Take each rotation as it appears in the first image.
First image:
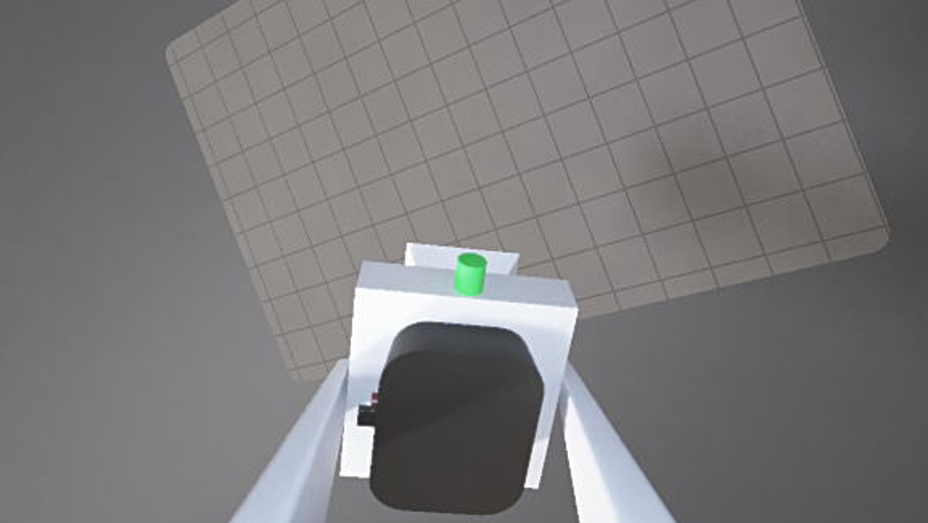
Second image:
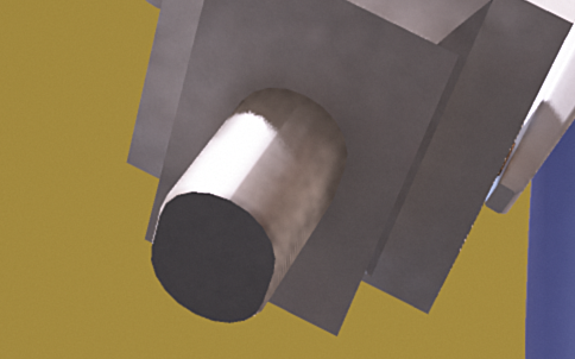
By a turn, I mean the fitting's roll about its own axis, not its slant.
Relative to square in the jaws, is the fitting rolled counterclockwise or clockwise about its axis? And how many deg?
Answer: 6.9 deg clockwise
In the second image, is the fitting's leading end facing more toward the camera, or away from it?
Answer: toward
